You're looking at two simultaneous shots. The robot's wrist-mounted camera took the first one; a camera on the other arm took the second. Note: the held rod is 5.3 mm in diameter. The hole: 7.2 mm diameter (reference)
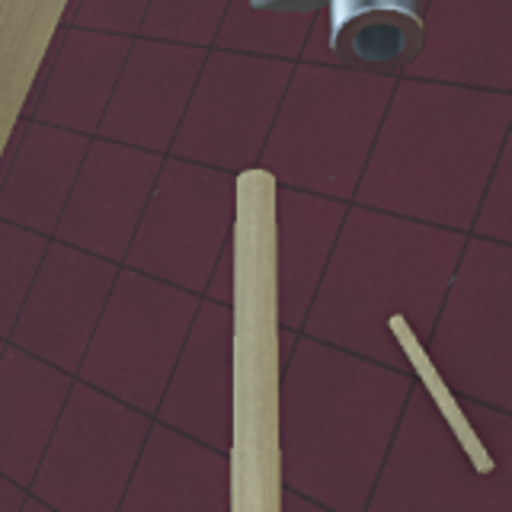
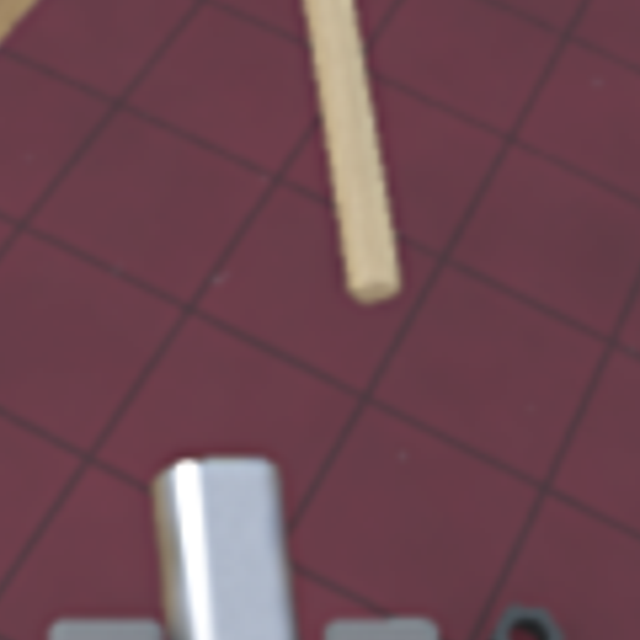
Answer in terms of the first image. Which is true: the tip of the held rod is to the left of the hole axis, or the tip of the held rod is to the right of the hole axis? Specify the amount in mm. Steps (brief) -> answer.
Tip at (255, 180), hole at (378, 42)
Gap along the axis ≈ 18.0 mm
Pushed straight in, it lands at (255, 84)
Its miss has a component of 124.8 px to the left
Scale that way ≈ 7.05 px/mm
Offset = 124.8 / 7.05 = 17.7 mm
=> 17.7 mm left

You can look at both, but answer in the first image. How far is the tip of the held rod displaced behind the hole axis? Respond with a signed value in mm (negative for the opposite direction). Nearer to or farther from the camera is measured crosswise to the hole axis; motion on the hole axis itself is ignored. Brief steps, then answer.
The first image: tip at (255, 180), hole at (378, 42)
The second image: tip at (375, 292), hole at (216, 475)
Let g be the gap along the axis, d the offset away from the first image's camera, and s the offset to the right in the first image
s ≈ -17.7 mm
In the first image it looks 16.3 mm out along the axis: 0.7 g + 0.72 d + 0.06 s = 16.3
In the second image it looks 17.5 mm out along the axis: 0.96 g - 0.25 d - 0.11 s = 17.5
Solving: g = 17.9 mm, d = 6.7 mm
=> 6.7
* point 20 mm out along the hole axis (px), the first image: (389, 152)
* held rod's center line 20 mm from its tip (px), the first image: (255, 306)
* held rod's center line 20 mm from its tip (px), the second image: (349, 127)
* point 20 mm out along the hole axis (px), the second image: (196, 296)
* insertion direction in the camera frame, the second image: [0.10, 0.94, -0.34]
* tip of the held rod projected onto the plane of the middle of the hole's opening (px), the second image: (399, 452)

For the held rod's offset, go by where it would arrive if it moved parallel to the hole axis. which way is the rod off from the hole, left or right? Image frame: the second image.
right

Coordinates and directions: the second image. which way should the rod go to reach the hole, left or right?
left
